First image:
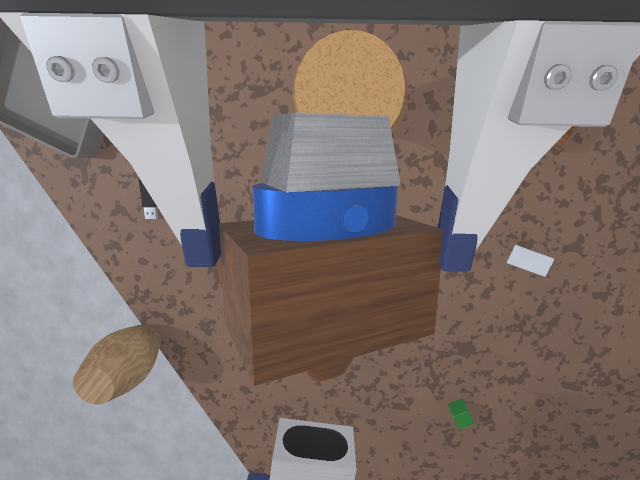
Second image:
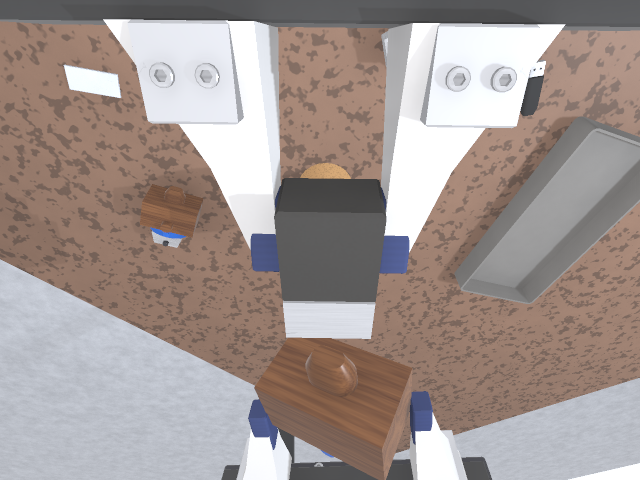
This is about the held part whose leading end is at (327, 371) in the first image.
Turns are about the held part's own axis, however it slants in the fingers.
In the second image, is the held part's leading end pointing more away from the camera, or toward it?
toward
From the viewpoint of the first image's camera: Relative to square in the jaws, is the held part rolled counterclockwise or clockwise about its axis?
counterclockwise
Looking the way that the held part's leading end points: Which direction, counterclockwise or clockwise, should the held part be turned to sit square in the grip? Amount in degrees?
27 degrees clockwise
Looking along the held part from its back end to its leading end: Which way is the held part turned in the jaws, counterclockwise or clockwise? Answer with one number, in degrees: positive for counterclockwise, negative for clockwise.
27
